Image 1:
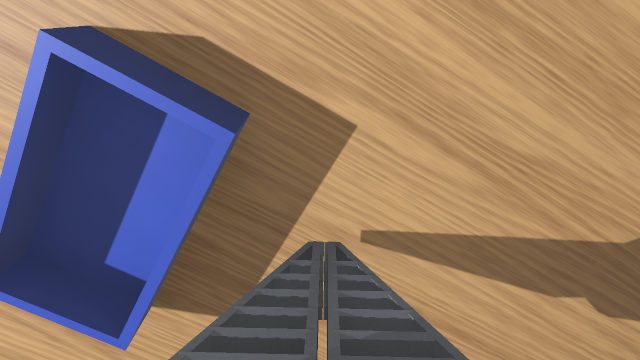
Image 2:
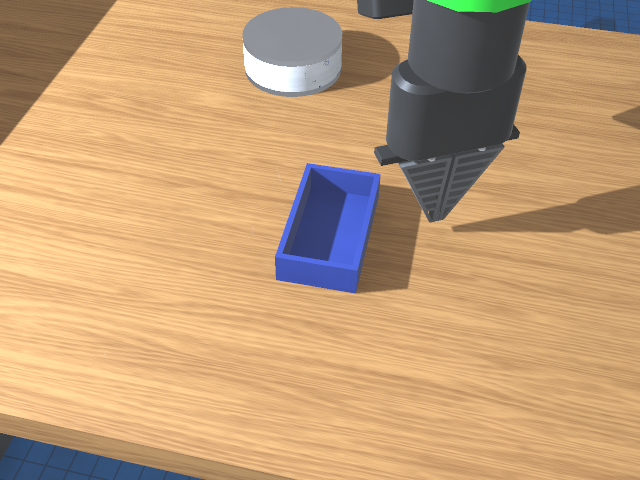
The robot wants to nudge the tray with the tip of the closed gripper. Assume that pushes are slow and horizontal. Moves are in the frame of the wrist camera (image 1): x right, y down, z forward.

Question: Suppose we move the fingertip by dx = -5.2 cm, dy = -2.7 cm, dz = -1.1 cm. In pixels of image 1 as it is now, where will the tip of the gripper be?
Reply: (160, 167)

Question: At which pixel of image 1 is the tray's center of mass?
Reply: (113, 197)

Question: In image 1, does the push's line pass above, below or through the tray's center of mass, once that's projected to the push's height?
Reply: Above it

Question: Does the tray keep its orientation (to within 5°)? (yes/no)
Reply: no
